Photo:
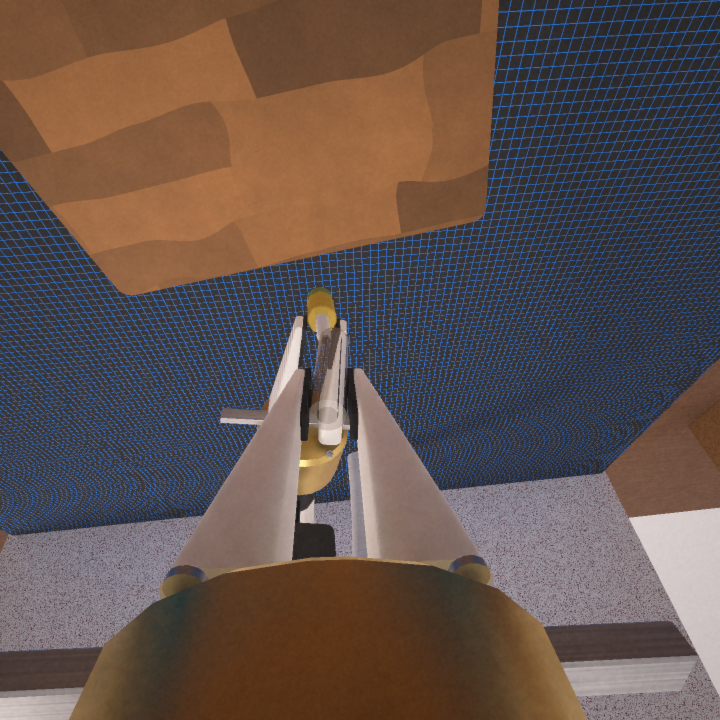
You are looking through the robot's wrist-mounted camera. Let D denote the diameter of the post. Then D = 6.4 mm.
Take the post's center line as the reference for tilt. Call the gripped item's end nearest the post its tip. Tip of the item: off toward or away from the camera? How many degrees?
Toward, 7°
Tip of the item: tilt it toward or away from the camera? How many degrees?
Away, 7°
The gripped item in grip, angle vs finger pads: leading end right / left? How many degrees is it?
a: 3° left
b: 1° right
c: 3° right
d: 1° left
c
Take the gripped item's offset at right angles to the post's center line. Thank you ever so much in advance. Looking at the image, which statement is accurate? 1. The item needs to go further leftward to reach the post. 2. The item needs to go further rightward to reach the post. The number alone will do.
1
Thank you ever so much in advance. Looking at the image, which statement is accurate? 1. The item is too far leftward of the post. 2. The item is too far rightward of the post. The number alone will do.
2
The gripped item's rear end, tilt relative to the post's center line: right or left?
Left
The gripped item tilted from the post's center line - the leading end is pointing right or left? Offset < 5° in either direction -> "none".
Right
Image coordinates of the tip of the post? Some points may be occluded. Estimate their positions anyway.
[324, 340]
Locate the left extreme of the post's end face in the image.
[318, 341]
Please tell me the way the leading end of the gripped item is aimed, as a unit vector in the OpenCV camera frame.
[0.00, -0.50, 0.87]
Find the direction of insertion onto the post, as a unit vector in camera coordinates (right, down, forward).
[-0.11, -0.38, 0.92]
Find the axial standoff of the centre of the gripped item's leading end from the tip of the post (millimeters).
1.1
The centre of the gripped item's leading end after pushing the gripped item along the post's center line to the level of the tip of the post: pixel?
[333, 339]
